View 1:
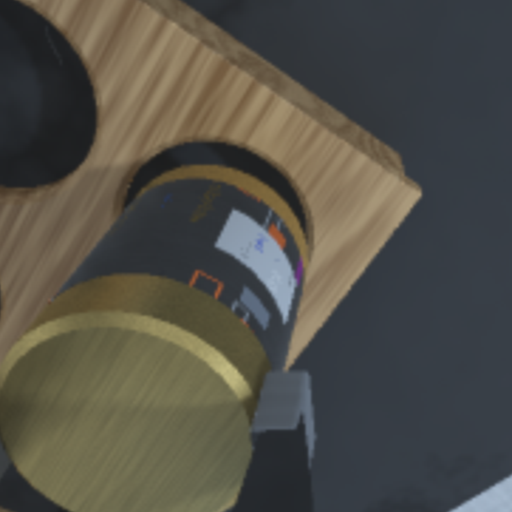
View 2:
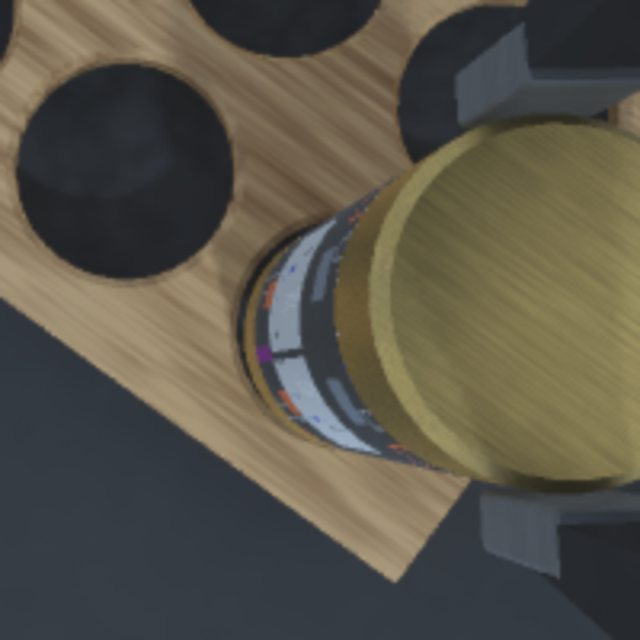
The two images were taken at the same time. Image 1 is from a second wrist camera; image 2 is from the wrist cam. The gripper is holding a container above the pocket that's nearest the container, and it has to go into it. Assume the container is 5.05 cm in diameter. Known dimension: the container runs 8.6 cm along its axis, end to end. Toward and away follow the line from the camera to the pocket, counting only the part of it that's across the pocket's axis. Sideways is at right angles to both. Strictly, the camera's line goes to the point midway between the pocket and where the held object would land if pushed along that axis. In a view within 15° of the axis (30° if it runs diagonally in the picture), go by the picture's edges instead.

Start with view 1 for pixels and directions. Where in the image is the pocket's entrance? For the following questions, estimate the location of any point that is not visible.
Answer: (214, 233)

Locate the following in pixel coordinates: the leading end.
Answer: (217, 252)

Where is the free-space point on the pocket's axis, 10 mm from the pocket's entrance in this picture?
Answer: (210, 249)

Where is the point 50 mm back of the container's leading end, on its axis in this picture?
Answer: (173, 341)

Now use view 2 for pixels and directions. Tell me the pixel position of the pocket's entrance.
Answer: (350, 329)

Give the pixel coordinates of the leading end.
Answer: (354, 336)

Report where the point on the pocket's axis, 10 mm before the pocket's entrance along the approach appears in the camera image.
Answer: (362, 329)

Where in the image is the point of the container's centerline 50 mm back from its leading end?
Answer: (449, 320)

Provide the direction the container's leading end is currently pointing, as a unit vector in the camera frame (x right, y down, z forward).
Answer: [-0.04, 0.08, 1.00]

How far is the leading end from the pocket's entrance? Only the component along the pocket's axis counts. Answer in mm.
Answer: 9 mm

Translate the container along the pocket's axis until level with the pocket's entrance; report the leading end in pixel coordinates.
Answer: (343, 336)

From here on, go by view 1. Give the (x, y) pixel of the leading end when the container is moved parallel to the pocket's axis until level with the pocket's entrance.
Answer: (221, 238)

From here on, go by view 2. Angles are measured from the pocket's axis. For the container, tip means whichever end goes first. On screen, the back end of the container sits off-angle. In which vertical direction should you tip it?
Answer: Down

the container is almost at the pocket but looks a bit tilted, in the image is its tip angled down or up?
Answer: its tip is angled down.

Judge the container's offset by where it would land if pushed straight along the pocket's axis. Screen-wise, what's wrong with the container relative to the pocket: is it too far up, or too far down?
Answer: It's too far down on the screen.

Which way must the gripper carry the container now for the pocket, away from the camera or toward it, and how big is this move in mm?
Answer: Away from the camera, 2 mm.

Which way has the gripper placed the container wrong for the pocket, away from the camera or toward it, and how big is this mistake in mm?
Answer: Toward the camera, 2 mm.

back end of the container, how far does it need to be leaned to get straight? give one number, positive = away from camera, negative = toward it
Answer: -2.1°

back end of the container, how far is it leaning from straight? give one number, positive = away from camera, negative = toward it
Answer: +2.1°
